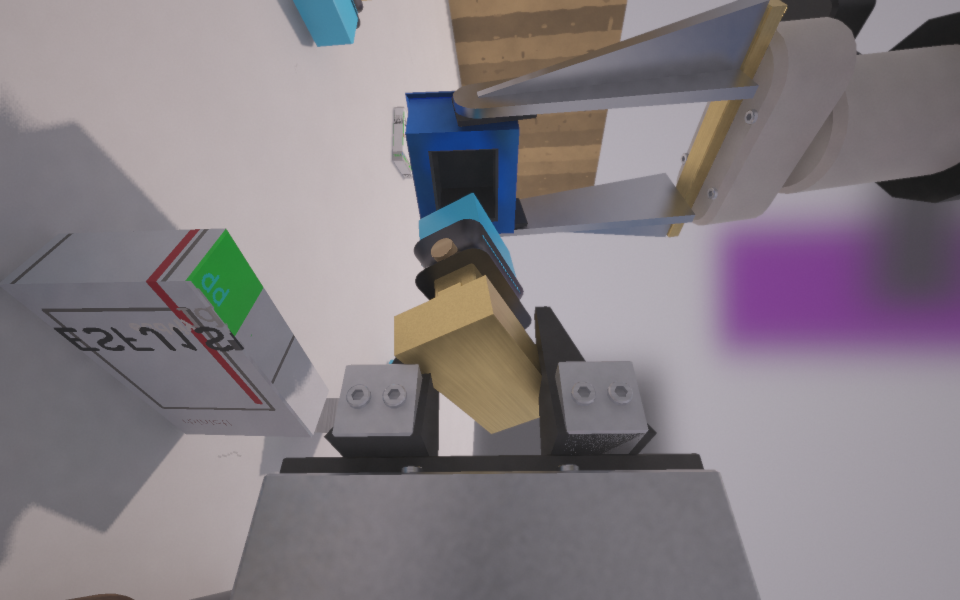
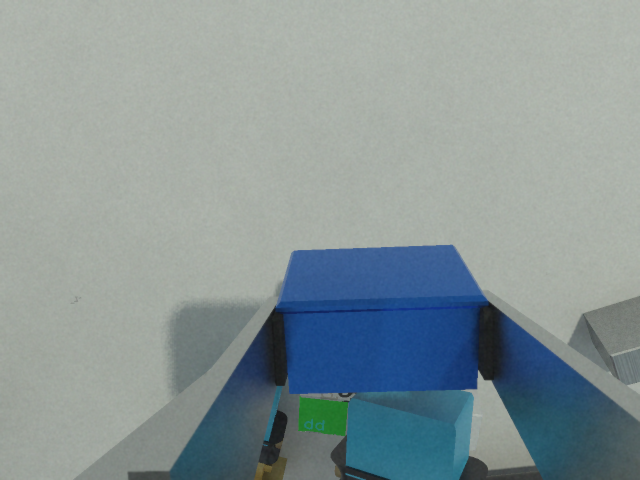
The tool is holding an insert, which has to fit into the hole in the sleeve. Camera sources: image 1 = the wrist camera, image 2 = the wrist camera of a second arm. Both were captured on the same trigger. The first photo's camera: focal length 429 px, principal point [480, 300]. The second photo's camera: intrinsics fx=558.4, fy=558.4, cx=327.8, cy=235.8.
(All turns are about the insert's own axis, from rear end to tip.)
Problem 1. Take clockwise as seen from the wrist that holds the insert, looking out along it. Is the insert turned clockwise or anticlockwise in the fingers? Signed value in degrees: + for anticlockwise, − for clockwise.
25

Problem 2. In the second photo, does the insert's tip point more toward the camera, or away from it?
Toward

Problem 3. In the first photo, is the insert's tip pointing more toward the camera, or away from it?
Away
